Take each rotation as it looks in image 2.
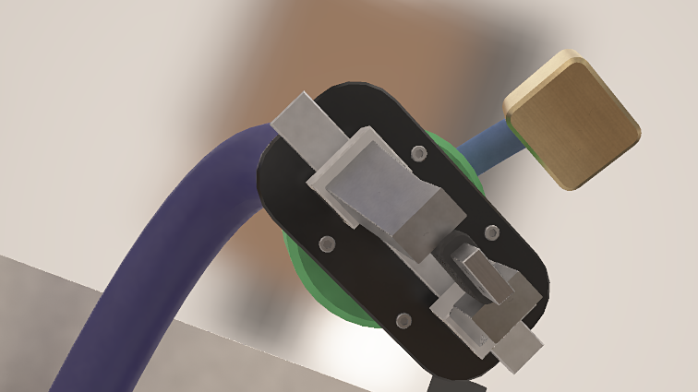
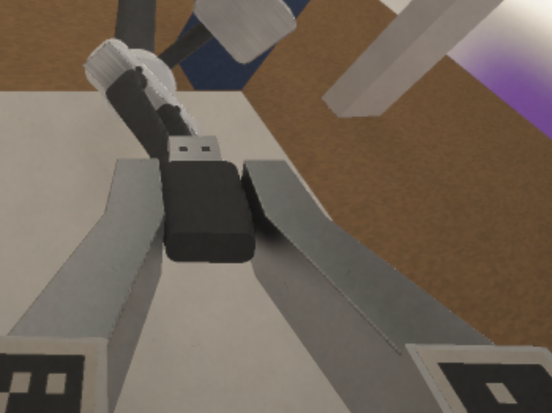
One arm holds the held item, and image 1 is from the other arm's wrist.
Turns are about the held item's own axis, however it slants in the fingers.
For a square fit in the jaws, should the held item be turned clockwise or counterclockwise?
Clockwise
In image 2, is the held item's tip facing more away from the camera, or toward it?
Away
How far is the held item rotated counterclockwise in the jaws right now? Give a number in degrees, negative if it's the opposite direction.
3.3
